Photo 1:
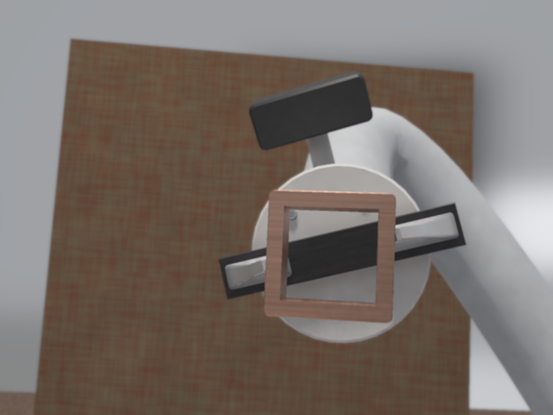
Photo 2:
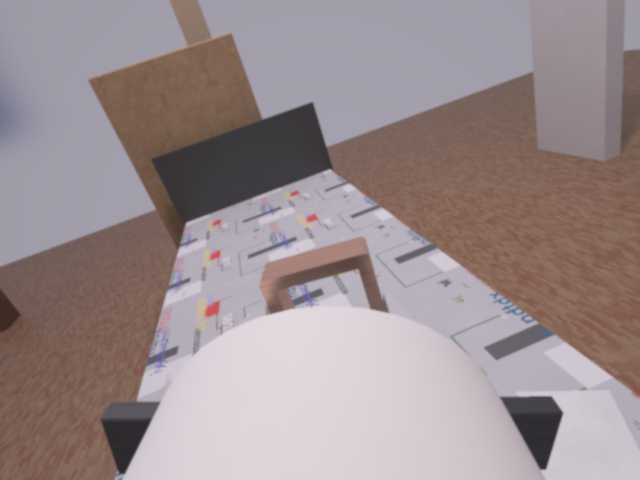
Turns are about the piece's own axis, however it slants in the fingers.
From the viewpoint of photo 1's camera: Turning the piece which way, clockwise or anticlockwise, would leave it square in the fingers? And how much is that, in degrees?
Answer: 15.7° anticlockwise
